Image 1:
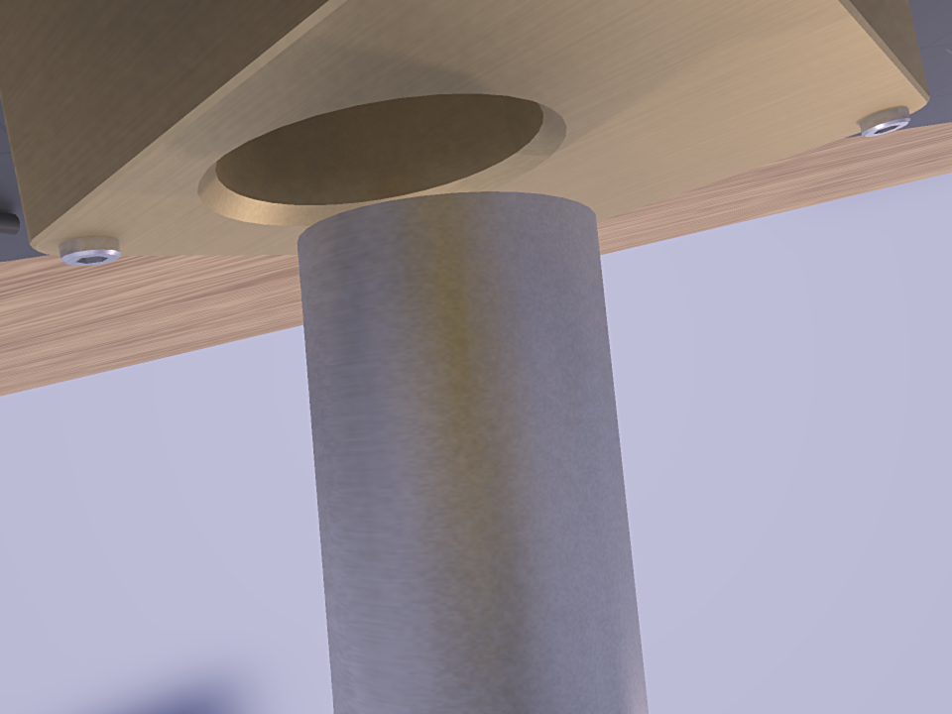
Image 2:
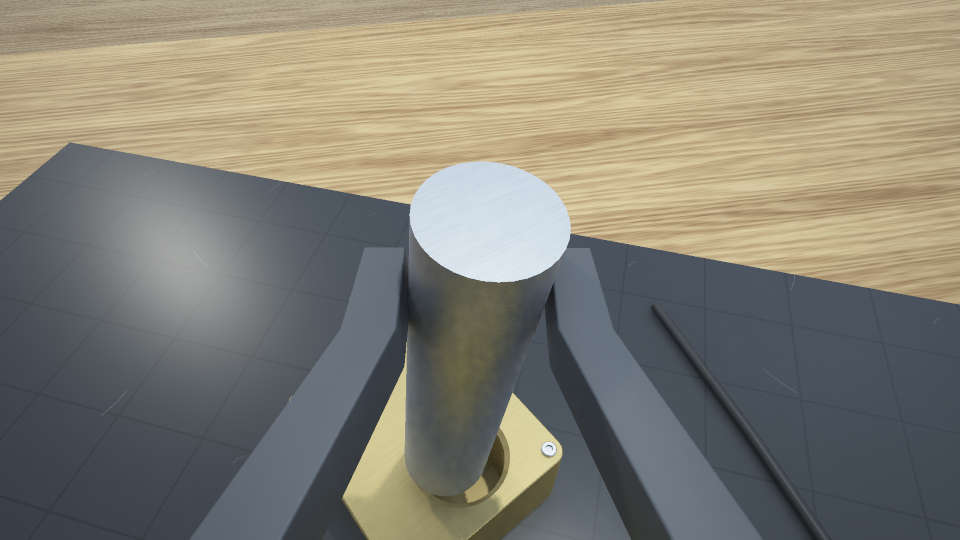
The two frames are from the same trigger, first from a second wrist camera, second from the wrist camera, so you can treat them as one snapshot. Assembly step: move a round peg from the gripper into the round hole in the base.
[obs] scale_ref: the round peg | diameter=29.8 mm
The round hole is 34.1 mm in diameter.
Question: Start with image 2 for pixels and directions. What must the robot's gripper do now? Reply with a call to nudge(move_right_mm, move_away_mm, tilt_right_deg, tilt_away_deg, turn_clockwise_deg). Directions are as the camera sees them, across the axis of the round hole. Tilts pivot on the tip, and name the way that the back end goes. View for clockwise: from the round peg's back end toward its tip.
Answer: nudge(5.1, 2.0, -6, 4, 0)
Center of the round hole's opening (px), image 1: x=388, y=173
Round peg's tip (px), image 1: x=448, y=237
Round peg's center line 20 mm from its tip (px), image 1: x=466, y=434
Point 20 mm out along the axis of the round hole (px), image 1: x=427, y=358
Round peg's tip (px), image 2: x=445, y=453
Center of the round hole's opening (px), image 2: x=459, y=455
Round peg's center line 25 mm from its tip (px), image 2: x=450, y=427
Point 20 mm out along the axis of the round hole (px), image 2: x=458, y=433
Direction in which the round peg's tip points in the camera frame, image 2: [-0.11, 0.60, 0.79]
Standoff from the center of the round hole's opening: 8.5 mm
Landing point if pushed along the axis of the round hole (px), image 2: x=446, y=462
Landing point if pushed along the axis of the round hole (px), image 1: x=431, y=156

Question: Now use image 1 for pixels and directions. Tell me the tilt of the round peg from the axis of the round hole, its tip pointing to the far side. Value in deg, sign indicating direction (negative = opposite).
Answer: 2

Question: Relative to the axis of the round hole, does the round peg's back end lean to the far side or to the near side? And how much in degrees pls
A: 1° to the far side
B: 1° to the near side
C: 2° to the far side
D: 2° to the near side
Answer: D

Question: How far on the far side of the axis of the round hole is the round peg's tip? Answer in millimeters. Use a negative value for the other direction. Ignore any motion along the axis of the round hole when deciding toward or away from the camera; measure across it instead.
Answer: -2.9

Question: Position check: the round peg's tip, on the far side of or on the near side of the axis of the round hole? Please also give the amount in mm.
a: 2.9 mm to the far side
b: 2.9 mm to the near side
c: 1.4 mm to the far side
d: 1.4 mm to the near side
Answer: b
